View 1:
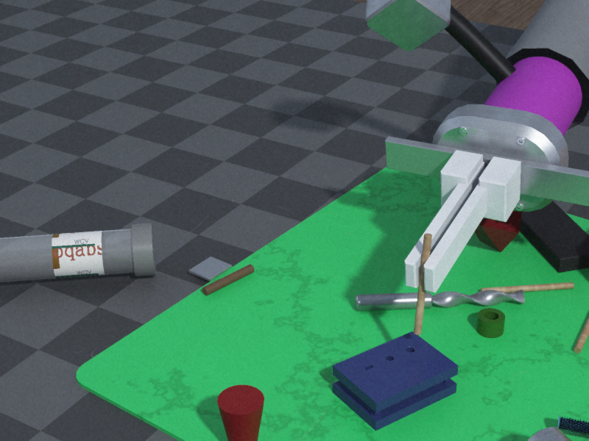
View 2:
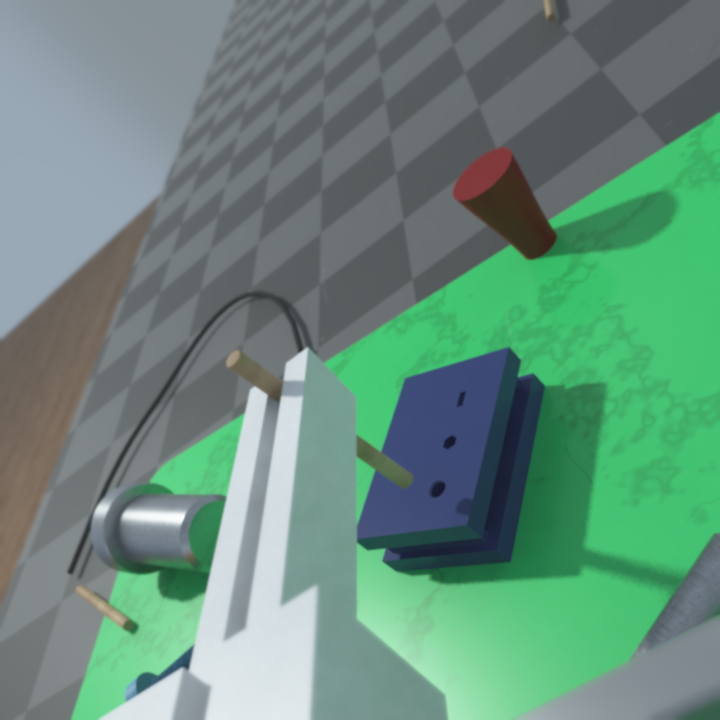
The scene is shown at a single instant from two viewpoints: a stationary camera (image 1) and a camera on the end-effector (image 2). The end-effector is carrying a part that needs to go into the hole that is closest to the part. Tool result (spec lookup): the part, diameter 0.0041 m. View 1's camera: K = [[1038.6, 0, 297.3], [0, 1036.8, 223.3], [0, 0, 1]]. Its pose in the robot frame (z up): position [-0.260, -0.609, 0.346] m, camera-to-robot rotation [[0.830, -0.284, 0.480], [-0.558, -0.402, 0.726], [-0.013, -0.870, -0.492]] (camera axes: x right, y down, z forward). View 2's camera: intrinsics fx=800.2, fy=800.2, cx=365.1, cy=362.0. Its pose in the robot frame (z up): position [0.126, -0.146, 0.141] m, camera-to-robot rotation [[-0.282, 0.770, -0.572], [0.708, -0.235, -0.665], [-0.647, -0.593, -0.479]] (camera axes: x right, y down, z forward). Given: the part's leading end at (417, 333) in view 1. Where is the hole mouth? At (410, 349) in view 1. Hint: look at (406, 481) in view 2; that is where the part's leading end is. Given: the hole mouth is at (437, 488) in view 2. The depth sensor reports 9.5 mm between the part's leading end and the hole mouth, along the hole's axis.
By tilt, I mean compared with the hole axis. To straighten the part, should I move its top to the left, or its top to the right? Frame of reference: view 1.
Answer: Top to the left

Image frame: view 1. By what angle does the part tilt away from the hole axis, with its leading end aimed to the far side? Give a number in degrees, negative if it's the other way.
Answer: -7

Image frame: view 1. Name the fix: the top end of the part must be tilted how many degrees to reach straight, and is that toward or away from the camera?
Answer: 7 degrees toward the camera

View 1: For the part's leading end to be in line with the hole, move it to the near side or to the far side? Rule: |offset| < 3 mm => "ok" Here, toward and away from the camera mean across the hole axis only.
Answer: ok

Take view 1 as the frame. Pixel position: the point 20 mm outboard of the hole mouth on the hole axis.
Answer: (411, 318)

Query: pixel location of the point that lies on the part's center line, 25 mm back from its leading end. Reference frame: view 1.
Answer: (422, 290)

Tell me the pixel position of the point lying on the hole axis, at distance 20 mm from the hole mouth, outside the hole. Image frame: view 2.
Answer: (385, 444)

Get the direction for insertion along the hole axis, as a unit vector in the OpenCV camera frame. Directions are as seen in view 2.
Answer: [0.65, 0.59, 0.48]

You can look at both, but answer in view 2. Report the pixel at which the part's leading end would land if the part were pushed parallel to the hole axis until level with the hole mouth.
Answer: (431, 501)

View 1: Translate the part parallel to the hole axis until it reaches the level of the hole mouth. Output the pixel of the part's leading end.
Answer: (416, 347)
